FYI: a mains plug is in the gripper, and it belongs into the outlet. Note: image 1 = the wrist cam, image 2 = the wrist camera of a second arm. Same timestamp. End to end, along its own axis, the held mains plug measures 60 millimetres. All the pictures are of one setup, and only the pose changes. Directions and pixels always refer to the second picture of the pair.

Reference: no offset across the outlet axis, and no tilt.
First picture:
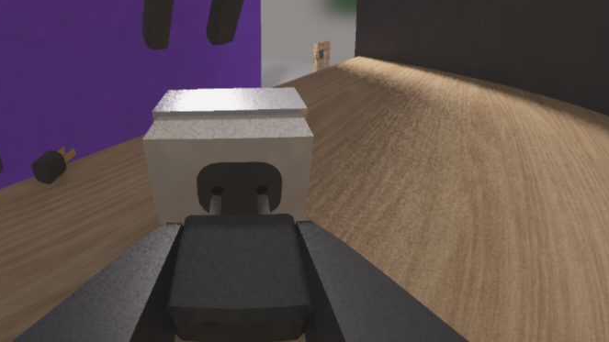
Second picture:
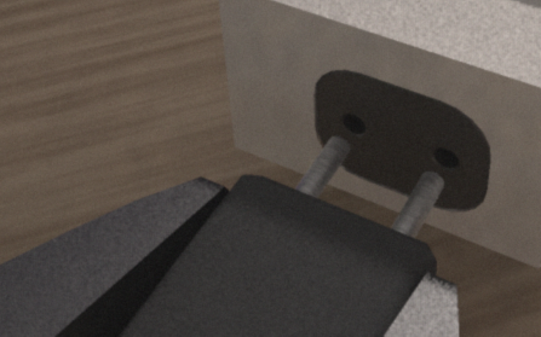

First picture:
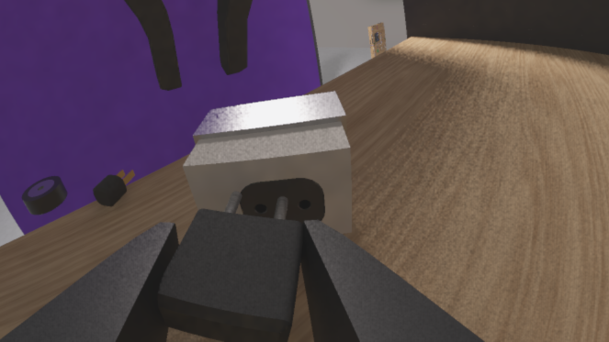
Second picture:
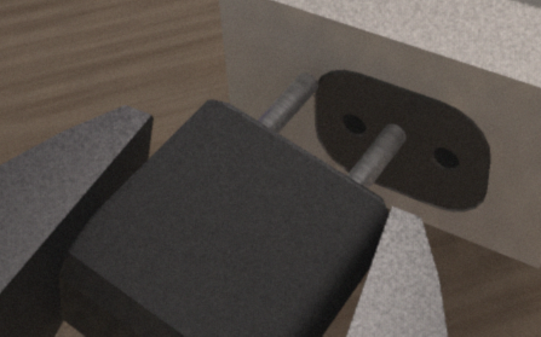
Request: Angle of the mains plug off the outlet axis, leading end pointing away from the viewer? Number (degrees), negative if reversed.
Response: -1.7

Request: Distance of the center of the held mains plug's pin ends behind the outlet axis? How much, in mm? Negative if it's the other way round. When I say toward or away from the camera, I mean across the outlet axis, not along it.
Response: -5

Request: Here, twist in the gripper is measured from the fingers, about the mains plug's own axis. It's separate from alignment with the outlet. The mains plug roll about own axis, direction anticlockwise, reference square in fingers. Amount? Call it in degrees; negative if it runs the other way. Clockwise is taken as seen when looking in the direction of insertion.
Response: +0.3

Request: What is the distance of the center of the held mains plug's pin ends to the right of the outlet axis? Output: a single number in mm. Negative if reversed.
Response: -11
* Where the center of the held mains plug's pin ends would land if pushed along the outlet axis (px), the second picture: (360, 94)

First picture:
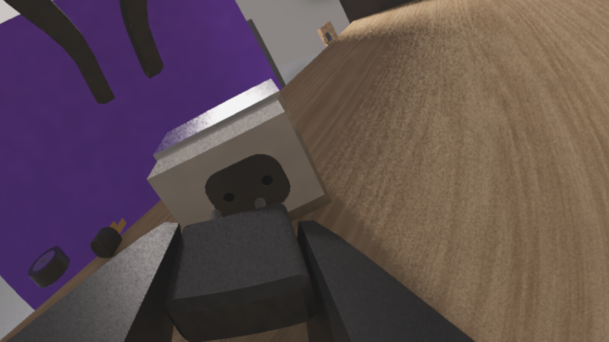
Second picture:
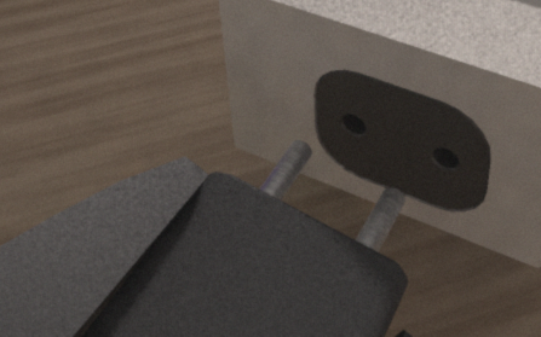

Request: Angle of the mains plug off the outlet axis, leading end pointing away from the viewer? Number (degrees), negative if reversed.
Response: +5.4

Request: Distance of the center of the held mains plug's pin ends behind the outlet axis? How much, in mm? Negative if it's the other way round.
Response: +2

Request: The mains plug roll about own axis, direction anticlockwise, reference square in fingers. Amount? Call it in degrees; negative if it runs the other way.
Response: +14.9

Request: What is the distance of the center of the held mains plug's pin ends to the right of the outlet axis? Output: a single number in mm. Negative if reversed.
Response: -5
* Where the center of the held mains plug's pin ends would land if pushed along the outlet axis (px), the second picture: (373, 132)
